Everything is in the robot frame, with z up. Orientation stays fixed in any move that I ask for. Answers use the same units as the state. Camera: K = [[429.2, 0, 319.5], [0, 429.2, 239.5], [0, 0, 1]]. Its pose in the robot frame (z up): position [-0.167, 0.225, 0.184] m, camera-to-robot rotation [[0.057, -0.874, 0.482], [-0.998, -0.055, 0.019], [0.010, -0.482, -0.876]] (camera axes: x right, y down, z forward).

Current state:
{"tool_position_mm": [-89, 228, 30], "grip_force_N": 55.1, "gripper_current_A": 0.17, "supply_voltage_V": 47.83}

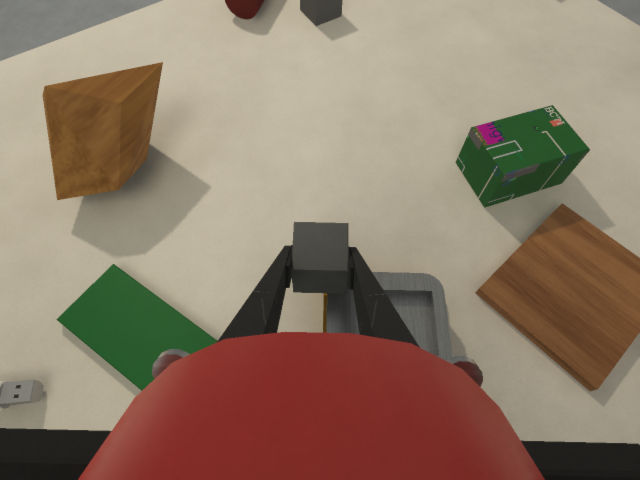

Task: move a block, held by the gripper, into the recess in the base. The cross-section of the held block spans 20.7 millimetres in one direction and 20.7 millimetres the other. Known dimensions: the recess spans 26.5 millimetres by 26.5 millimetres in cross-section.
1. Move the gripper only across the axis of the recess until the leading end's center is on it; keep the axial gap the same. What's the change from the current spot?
[-18, -34, 0]
